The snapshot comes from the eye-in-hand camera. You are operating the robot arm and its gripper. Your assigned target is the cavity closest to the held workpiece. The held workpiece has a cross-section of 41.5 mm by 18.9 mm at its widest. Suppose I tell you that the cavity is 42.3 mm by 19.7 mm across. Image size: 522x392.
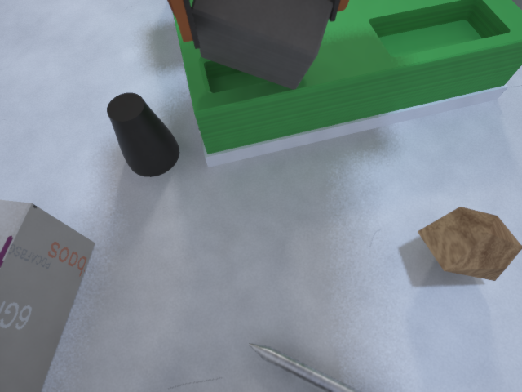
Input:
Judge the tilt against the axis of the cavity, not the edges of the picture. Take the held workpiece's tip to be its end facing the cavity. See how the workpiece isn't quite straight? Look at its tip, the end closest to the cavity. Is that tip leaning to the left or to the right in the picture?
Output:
Left
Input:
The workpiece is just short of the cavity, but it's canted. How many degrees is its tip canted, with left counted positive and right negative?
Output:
+6°
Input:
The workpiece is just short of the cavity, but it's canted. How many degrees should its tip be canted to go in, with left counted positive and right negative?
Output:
-6°
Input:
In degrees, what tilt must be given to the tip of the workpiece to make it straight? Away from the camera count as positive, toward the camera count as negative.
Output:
-28°
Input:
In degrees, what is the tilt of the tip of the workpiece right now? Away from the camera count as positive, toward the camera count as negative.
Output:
+28°
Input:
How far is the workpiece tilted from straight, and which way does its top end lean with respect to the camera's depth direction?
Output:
28 degrees, top end toward the camera
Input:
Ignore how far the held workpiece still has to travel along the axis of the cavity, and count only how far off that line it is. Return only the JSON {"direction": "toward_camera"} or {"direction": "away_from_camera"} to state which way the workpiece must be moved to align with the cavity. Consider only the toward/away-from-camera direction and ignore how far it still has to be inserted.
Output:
{"direction": "away_from_camera"}
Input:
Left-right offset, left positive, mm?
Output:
-1 mm
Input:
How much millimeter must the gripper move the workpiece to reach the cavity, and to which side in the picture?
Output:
1 mm to the left
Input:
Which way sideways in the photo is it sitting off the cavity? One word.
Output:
right
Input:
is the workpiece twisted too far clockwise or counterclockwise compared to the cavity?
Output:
clockwise
